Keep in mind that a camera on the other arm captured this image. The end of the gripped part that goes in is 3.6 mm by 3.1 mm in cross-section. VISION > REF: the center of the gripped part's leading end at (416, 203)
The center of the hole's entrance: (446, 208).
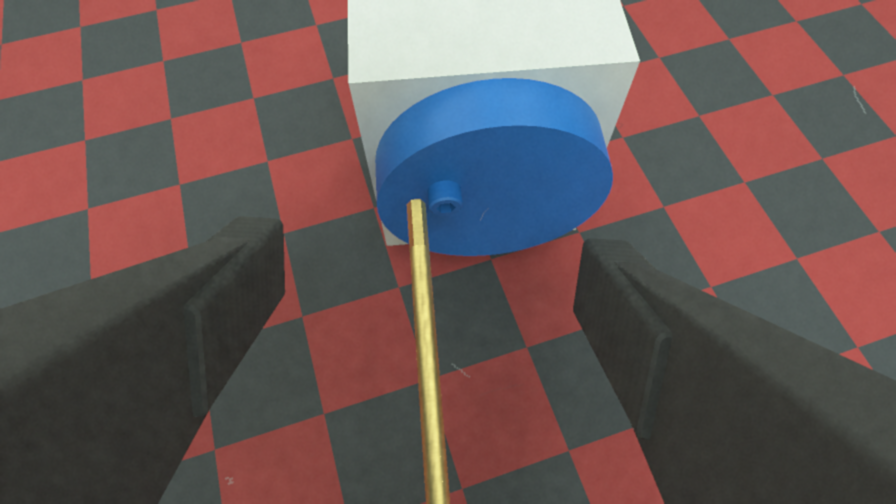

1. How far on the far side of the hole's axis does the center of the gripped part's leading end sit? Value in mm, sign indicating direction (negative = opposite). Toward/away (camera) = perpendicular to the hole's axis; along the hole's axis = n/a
-5.2

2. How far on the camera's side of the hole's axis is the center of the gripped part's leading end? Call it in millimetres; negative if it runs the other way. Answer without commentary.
5.2

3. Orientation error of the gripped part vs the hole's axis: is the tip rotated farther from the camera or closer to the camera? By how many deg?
0°

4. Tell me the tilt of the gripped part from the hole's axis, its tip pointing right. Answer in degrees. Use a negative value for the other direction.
0

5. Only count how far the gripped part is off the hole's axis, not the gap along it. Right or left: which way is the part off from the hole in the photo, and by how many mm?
Left, 5.8 mm

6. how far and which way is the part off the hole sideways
5.8 mm left
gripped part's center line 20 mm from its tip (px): (423, 299)
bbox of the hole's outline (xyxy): [436, 203, 455, 212]
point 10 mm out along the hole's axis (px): (450, 252)
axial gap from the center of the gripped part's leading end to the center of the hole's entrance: 1.5 mm
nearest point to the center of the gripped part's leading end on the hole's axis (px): (446, 214)
